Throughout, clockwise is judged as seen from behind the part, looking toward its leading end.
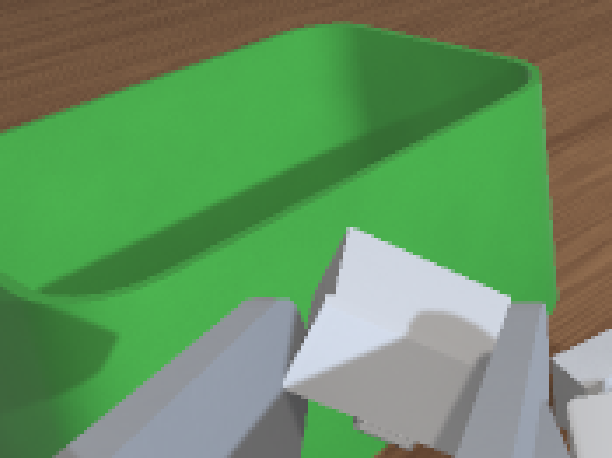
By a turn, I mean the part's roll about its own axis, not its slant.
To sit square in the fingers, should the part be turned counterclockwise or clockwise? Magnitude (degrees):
Counterclockwise, 28.3°
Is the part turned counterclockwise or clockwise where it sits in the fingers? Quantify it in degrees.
Clockwise, 28.3°
